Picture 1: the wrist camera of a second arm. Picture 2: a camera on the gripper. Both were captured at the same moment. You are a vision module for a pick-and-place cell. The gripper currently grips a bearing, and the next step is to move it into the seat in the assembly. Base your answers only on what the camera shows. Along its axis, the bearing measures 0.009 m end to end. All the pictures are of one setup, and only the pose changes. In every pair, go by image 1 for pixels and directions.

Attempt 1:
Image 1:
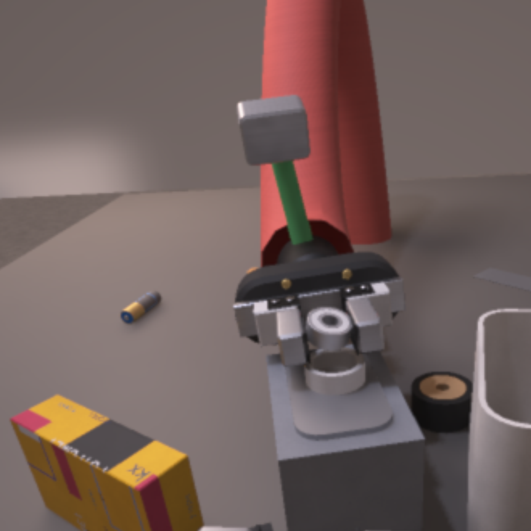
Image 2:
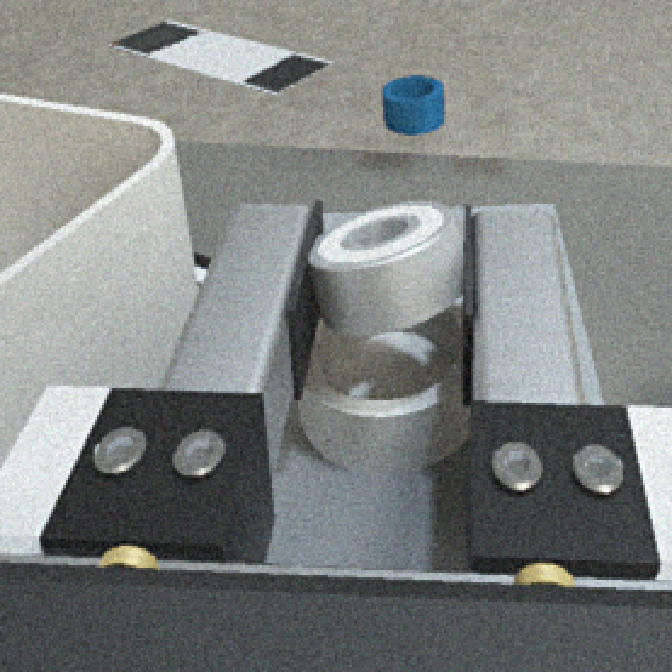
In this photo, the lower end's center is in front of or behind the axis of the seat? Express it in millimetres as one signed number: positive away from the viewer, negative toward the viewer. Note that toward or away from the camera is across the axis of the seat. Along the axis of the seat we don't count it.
4.4

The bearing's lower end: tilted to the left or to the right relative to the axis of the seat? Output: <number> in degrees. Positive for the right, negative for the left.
-12

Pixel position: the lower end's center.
(327, 335)

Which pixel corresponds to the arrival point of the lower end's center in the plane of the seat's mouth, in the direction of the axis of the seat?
(328, 356)

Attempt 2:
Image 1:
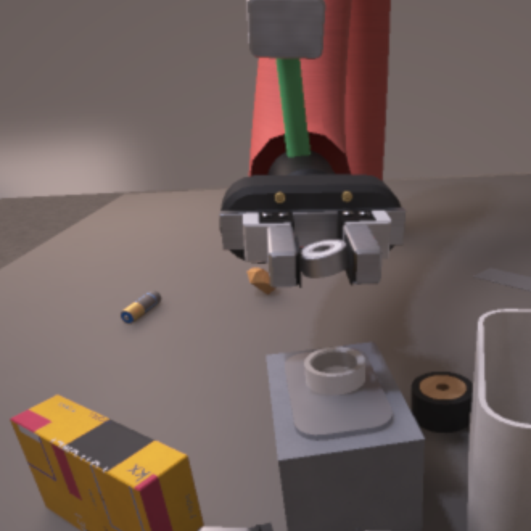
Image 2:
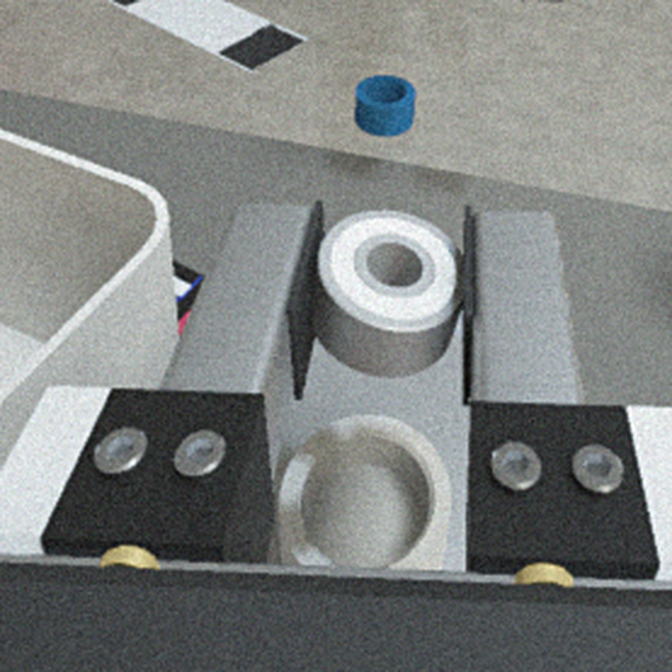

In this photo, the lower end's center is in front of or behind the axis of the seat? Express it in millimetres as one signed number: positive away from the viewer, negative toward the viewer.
2.1

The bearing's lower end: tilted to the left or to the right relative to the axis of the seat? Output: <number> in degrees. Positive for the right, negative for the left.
9

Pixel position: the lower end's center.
(326, 268)

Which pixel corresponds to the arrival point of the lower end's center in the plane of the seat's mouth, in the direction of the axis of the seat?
(331, 358)

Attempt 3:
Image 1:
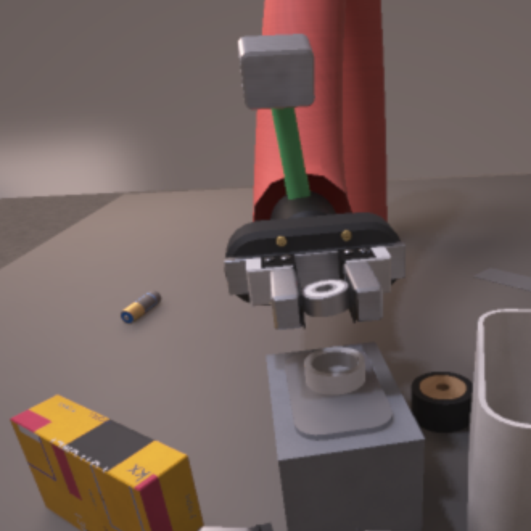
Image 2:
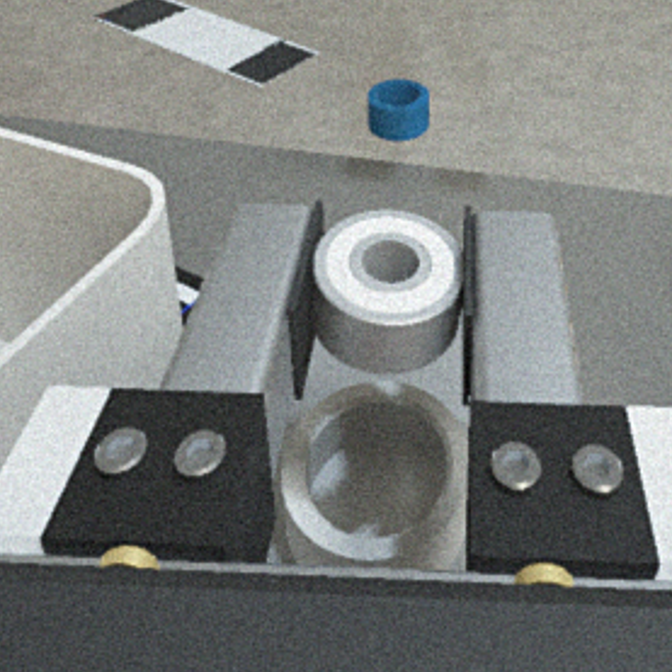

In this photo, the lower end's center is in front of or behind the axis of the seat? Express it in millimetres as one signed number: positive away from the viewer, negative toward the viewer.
-1.8

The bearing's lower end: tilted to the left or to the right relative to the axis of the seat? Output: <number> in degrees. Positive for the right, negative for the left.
5

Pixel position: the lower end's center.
(327, 307)

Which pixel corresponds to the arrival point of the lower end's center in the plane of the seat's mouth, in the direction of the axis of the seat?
(331, 362)

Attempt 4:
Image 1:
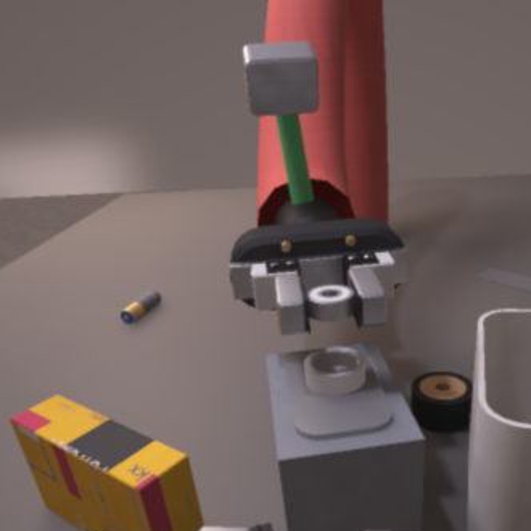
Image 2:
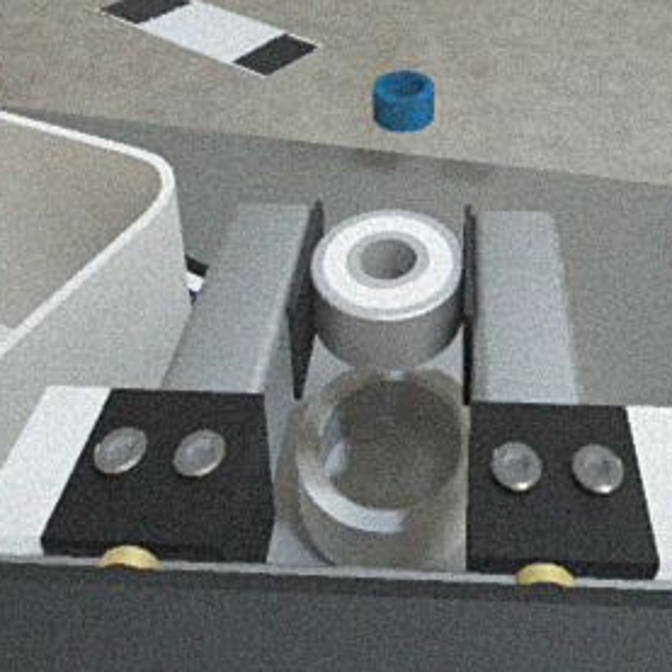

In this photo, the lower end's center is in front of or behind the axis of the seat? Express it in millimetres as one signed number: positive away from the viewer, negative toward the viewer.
0.0

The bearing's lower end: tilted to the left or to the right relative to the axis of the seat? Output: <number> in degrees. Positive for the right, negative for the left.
0

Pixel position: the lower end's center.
(331, 312)

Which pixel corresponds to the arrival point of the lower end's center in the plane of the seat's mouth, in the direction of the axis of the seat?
(334, 360)

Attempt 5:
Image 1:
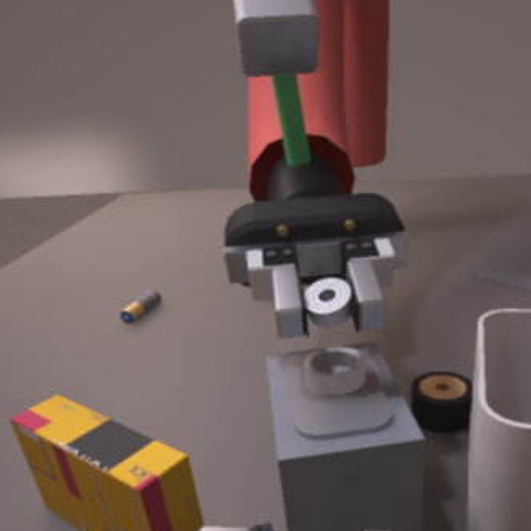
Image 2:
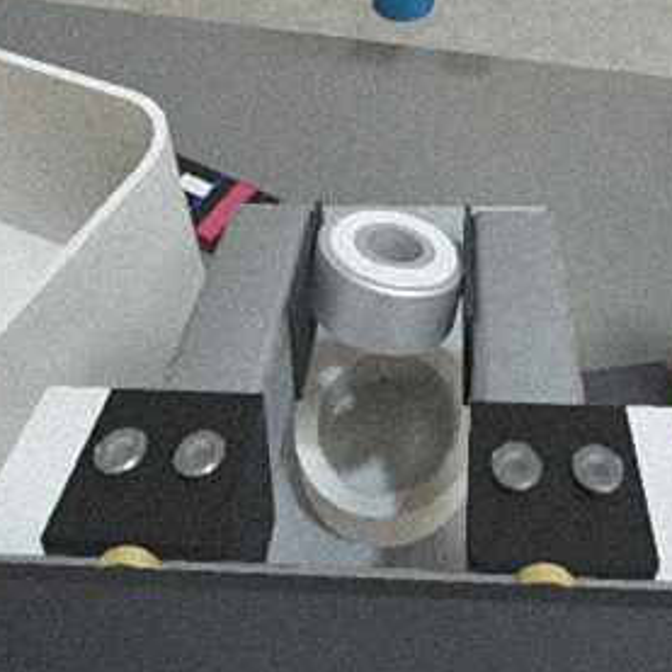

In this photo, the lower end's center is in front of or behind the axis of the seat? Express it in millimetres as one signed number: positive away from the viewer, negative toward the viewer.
-1.8

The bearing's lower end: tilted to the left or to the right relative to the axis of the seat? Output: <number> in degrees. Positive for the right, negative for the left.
10

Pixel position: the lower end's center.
(331, 309)

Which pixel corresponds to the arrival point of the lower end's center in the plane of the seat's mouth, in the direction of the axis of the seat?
(334, 362)
